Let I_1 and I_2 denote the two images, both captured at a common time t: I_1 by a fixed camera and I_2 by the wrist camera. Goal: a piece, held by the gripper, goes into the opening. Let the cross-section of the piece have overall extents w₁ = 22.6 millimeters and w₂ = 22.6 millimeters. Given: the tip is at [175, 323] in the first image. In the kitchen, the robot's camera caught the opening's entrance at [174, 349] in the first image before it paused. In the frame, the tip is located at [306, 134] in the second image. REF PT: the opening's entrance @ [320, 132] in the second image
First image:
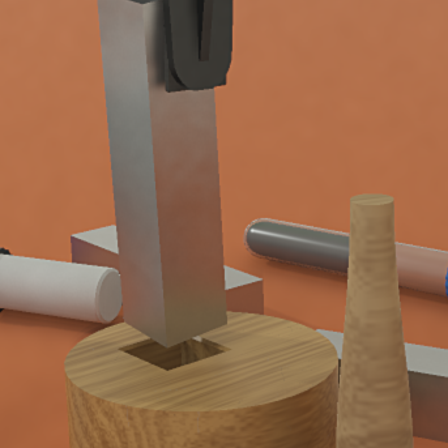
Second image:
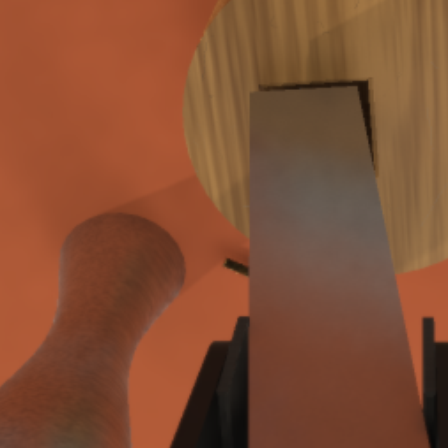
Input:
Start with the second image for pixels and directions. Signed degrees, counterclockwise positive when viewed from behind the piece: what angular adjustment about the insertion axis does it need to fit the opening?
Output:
+3
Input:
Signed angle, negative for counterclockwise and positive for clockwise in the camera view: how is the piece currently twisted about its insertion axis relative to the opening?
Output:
3°
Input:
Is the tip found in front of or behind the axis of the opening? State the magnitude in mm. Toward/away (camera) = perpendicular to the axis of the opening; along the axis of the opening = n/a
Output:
in front, 2 mm
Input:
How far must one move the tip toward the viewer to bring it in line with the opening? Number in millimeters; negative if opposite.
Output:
-2
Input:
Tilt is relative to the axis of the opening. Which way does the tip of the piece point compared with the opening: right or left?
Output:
Left
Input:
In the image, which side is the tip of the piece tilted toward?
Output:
Left
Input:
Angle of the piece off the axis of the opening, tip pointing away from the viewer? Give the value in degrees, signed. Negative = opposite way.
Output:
-4
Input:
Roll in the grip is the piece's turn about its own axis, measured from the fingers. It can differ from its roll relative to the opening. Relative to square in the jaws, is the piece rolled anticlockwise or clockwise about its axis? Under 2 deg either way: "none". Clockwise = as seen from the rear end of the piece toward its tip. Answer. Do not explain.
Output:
none
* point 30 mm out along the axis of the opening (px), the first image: [170, 254]
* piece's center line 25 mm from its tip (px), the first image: [170, 248]
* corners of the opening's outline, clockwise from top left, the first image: [121, 348], [180, 330], [227, 349], [168, 369]
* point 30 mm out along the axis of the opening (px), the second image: [314, 195]
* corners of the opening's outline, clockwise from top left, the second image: [263, 88], [368, 81], [374, 174], [274, 180]
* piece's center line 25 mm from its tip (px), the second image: [312, 198]
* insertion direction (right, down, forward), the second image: [-0.04, -0.40, 0.91]
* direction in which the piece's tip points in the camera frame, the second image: [-0.13, -0.48, 0.87]
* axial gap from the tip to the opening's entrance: 7 mm
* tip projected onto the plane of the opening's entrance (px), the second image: [307, 121]
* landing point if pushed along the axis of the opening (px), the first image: [176, 344]
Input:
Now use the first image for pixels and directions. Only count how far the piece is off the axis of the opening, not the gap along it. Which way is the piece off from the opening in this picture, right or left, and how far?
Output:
Right, 1 mm
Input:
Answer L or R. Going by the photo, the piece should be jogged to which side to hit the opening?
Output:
L
